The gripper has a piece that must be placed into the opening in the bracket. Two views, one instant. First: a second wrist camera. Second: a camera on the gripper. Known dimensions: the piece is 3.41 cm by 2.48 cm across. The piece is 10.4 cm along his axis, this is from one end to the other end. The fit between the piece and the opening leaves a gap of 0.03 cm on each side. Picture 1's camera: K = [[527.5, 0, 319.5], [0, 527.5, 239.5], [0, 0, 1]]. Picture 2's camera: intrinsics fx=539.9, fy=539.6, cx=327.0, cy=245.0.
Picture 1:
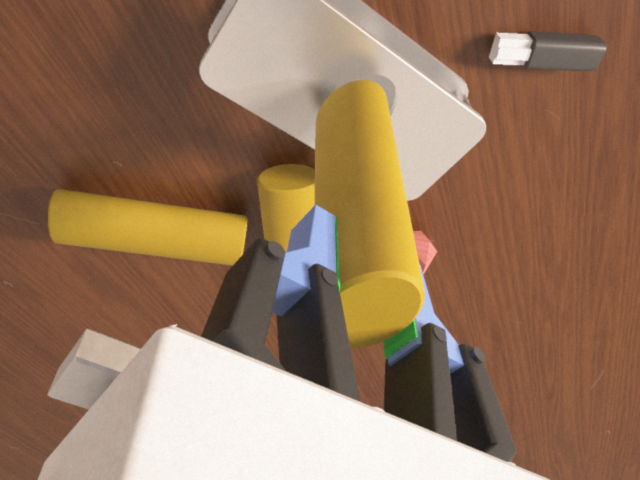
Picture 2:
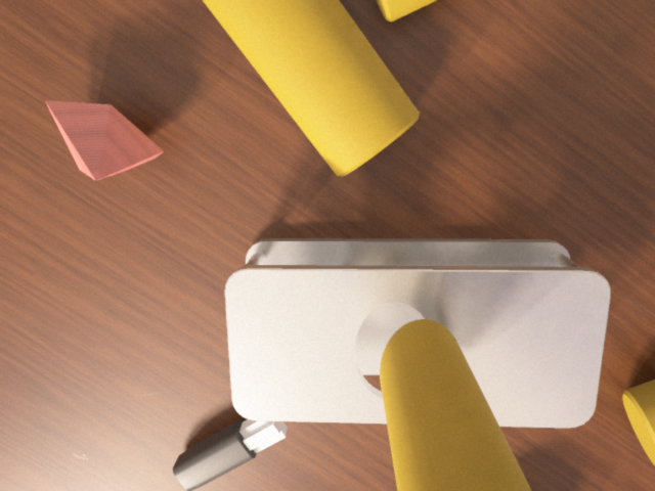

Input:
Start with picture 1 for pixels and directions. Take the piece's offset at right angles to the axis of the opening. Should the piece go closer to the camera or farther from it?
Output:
Farther
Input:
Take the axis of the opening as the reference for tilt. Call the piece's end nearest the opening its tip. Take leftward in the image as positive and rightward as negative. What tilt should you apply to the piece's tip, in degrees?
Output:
2°
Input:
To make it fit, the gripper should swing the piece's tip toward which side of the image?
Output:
Left
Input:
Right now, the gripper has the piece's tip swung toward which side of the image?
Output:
Right
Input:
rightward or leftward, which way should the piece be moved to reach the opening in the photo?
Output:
rightward
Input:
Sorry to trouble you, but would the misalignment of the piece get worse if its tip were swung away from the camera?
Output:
Yes
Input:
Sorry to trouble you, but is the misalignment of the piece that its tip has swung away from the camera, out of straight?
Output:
Yes
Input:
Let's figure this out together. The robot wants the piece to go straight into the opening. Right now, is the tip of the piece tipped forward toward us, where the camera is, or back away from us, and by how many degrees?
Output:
Back away from us, 2 degrees.
